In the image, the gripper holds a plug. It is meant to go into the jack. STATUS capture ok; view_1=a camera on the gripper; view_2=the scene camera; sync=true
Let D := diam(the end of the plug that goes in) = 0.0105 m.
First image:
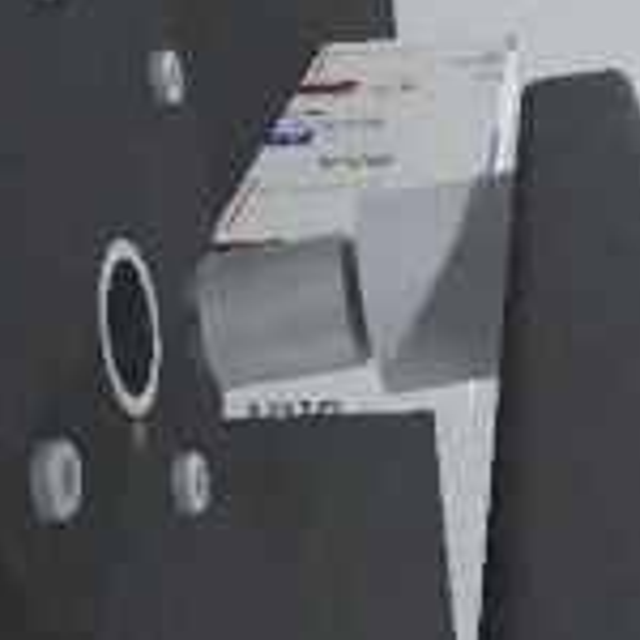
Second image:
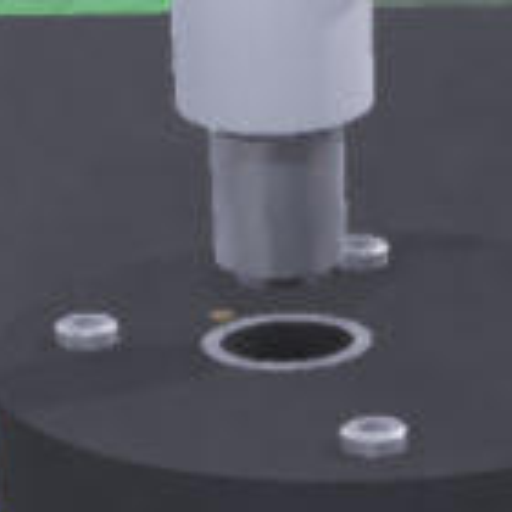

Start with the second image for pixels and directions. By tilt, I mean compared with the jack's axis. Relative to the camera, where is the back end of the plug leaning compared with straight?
Toward the camera
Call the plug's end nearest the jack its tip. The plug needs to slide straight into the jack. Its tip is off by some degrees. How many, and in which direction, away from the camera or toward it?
3 degrees, away from the camera.
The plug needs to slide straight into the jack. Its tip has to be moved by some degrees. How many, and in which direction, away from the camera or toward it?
3 degrees, toward the camera.
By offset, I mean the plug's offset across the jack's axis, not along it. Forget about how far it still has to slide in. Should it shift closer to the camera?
Yes
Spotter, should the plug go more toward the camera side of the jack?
Yes
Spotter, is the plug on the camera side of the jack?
No
